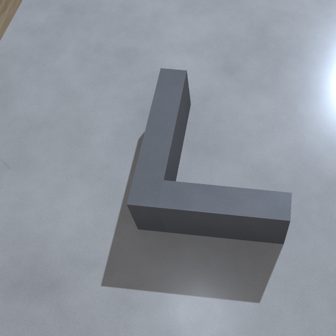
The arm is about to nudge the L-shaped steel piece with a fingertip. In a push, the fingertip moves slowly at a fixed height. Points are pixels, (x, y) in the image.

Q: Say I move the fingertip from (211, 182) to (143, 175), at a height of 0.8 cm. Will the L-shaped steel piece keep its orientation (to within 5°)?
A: Yes.
